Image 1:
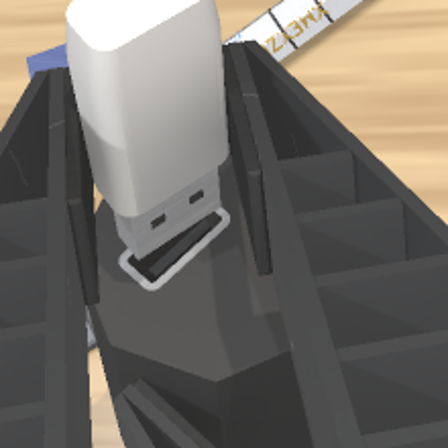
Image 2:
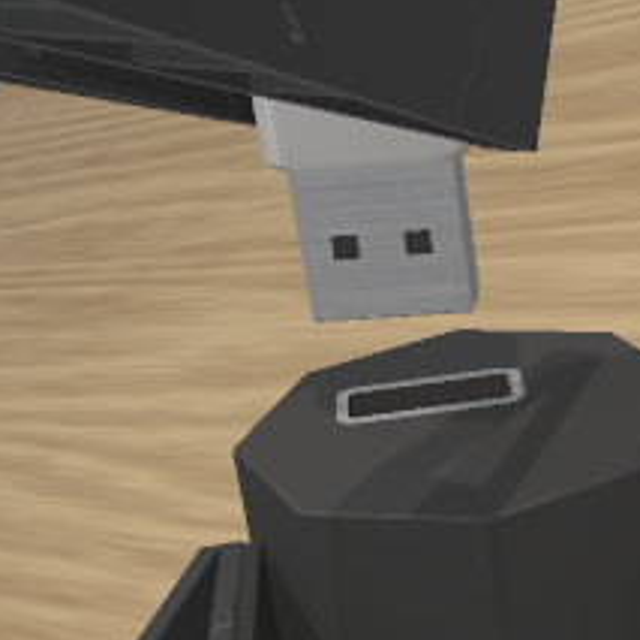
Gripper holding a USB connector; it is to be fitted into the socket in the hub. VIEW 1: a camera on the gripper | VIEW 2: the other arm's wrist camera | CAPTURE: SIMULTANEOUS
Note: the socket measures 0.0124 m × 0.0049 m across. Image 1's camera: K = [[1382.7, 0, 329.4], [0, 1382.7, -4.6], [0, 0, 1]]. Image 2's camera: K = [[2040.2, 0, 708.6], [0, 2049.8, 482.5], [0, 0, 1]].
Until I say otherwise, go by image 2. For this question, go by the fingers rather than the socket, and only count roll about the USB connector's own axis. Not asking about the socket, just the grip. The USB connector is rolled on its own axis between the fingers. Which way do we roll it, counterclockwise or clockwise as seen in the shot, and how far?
Clockwise, 27°

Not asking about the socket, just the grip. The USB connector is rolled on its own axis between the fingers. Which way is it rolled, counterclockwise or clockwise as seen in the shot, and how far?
Counterclockwise, 27°

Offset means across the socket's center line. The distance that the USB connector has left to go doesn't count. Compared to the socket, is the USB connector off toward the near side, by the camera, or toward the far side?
Toward the near side, 1.3 mm.

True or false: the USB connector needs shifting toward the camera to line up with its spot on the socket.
False

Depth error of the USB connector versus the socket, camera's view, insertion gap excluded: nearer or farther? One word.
nearer

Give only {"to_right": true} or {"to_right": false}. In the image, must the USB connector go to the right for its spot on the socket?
{"to_right": true}

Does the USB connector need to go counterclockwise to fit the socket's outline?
Yes
